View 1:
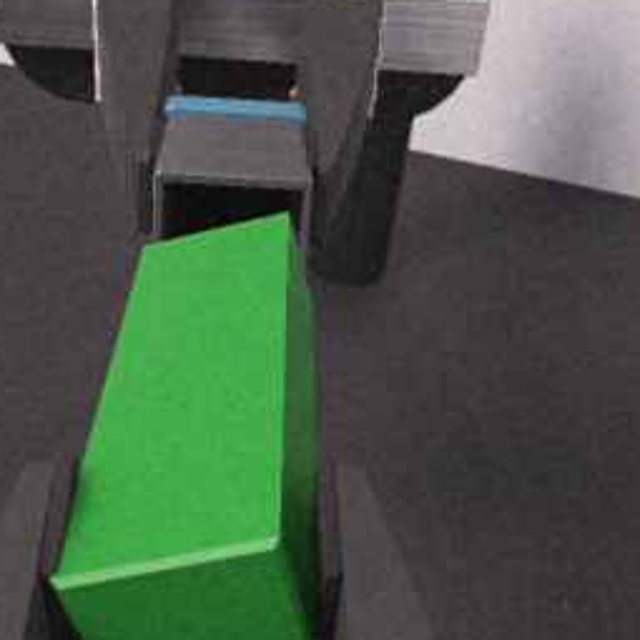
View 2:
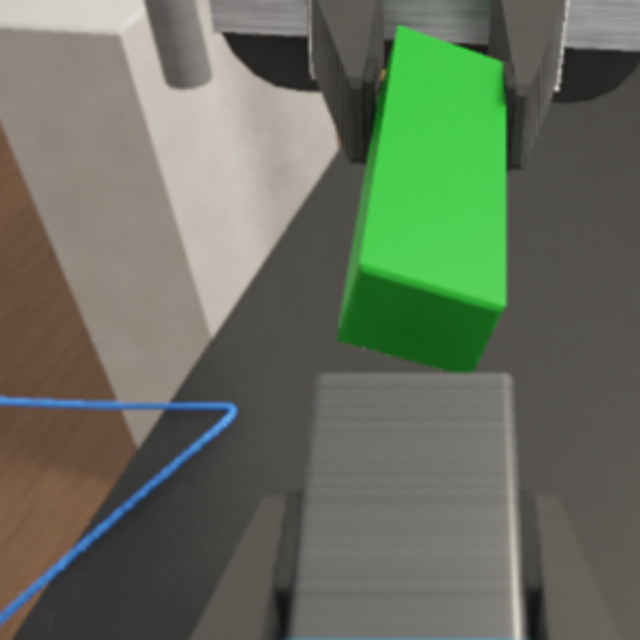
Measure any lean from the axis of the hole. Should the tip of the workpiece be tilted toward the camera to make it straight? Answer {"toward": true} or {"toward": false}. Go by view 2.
{"toward": false}
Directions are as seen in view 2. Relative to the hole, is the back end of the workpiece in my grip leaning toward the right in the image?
Yes
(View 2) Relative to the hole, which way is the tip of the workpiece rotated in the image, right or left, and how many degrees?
Left, 2.3 degrees
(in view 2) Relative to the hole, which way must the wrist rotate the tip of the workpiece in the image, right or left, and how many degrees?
Right, 2.3 degrees
